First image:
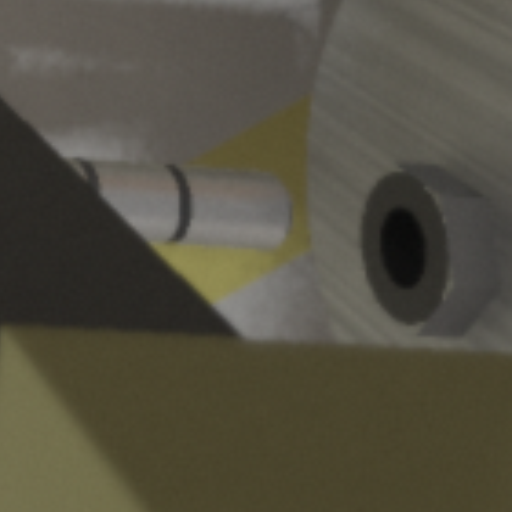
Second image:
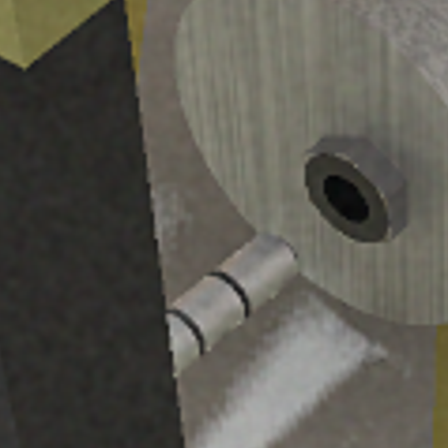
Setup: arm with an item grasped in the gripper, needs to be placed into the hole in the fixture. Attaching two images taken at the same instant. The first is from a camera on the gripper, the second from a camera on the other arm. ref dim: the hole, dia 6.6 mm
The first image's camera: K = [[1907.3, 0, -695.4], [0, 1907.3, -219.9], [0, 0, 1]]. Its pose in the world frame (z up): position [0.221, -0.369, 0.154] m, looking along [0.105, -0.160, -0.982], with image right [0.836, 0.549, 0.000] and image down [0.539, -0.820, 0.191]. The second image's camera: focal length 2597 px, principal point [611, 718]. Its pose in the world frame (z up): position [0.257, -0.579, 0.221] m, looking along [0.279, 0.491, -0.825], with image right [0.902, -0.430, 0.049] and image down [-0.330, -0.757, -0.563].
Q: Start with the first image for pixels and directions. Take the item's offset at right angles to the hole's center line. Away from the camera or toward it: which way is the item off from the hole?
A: away
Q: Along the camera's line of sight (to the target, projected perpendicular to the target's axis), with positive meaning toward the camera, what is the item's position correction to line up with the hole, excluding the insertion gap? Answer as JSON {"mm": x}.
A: {"mm": 1.1}
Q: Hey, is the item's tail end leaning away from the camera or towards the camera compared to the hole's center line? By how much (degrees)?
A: 3° towards
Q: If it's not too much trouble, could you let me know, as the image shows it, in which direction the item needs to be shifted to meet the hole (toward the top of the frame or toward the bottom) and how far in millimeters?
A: Toward the bottom of the frame, 2.4 mm
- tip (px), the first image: [277, 211]
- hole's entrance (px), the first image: [403, 247]
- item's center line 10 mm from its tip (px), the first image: [159, 203]
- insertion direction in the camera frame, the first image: [1.00, 0.05, 0.01]
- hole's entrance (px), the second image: [346, 198]
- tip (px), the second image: [282, 252]
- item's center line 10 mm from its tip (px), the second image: [223, 300]
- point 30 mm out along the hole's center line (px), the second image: [176, 354]
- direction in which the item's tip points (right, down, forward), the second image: [0.59, -0.63, 0.51]
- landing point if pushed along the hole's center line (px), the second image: [334, 204]
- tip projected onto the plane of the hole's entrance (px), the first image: [393, 217]
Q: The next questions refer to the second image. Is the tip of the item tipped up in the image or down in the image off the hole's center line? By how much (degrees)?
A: 3° down
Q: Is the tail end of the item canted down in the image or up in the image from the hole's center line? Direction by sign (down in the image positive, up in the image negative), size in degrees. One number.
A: -3
